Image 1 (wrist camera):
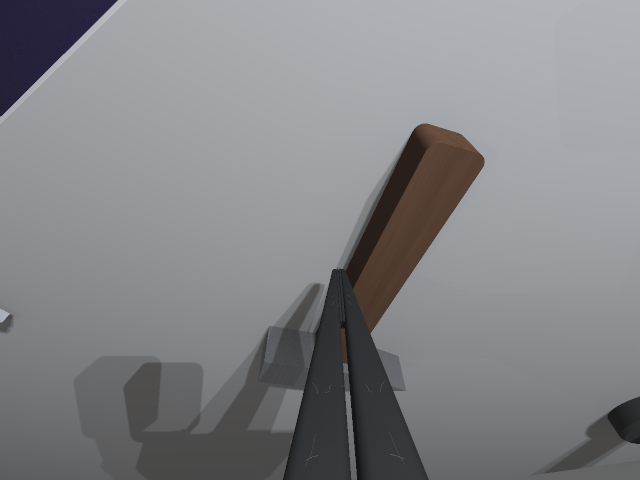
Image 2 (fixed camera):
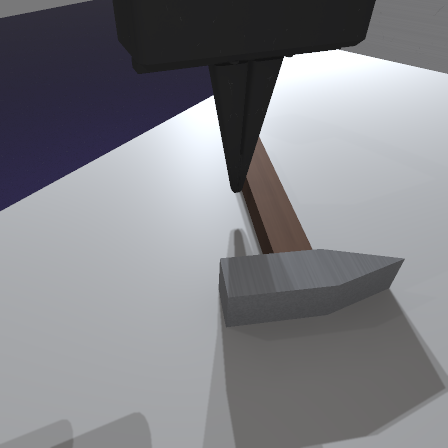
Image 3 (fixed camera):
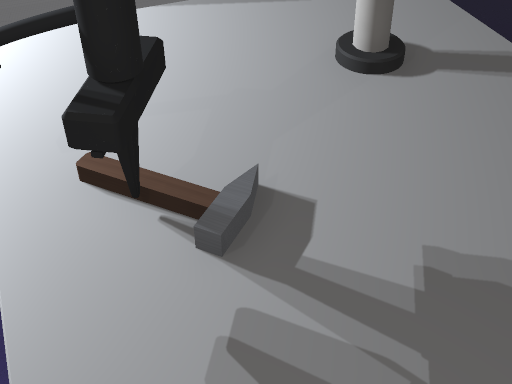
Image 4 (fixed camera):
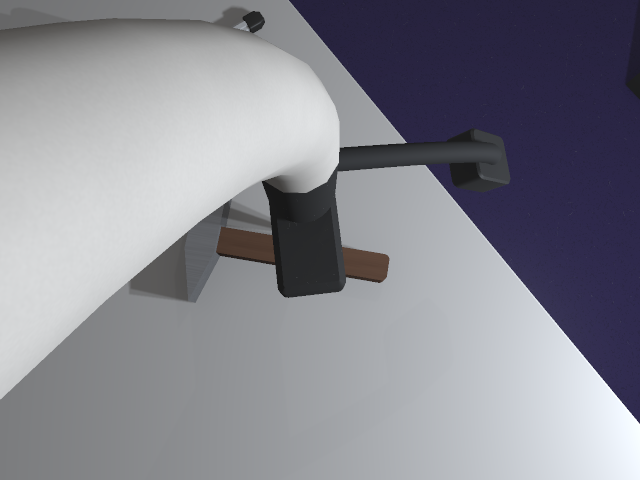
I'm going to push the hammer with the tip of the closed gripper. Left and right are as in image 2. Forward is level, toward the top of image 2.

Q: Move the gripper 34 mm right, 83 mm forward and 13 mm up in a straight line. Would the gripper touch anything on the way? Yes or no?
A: Yes
